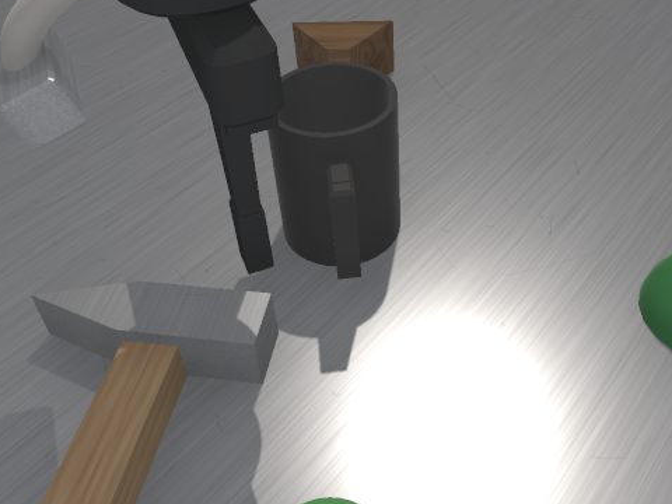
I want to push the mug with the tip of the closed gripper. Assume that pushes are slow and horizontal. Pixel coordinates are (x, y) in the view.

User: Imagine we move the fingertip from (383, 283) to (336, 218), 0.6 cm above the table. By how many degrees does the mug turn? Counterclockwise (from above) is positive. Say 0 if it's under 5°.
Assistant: 0
